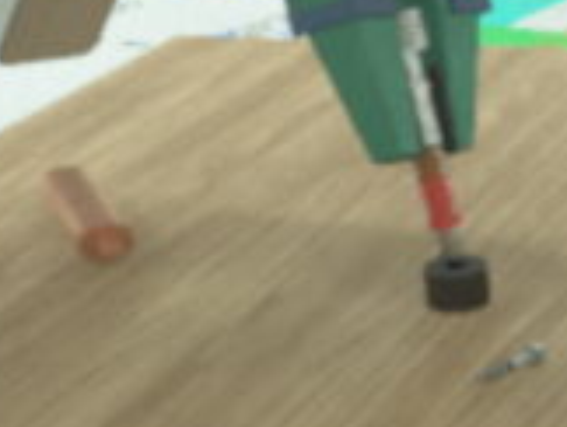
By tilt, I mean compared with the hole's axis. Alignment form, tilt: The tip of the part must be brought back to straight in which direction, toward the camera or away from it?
The tip must be brought back 11° away from the camera.

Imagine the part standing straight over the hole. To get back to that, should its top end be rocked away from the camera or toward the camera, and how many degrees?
Toward the camera, 11 degrees.

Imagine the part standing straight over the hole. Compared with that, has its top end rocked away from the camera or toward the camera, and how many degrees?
Away from the camera, 11 degrees.

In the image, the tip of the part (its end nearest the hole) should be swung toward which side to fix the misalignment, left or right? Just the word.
left
